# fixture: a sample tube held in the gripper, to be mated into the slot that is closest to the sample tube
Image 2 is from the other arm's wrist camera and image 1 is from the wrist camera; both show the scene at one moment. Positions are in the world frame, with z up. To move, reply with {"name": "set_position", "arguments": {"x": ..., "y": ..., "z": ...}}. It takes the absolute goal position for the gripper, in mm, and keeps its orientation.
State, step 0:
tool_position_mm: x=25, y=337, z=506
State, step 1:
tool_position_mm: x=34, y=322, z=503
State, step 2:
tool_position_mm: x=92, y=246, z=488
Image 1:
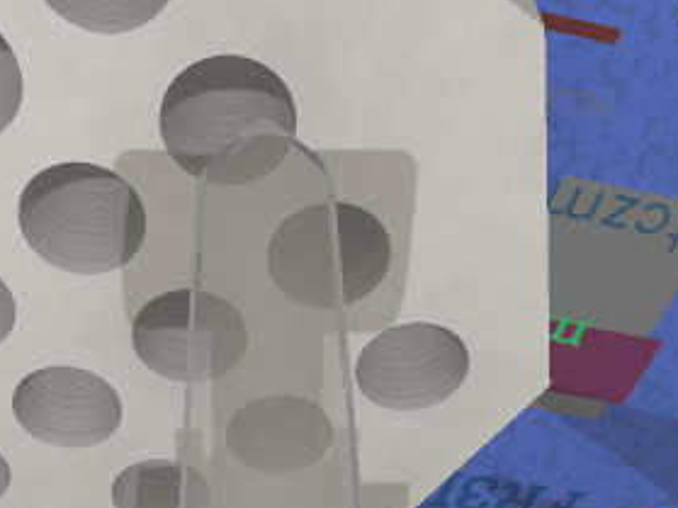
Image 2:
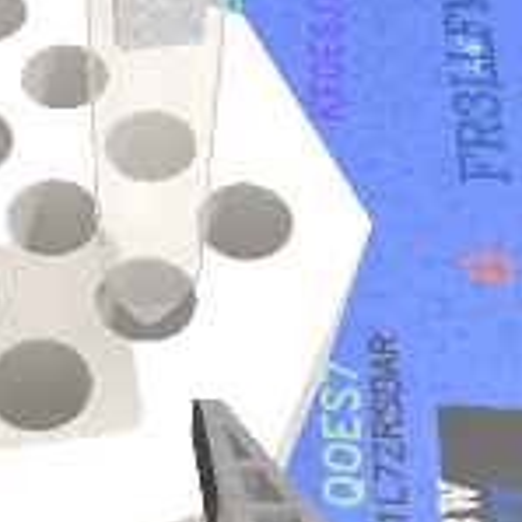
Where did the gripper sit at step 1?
x=34, y=322, z=503
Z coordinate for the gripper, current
488
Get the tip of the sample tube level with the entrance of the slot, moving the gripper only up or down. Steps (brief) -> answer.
Now at x=92, y=246, z=488
Move by x=0, y=0, z=-3
x: 92 + 0 = 92
y: 246 + 0 = 246
z: 488 - 3 = 485
Answer: {"name": "set_position", "arguments": {"x": 92, "y": 246, "z": 485}}
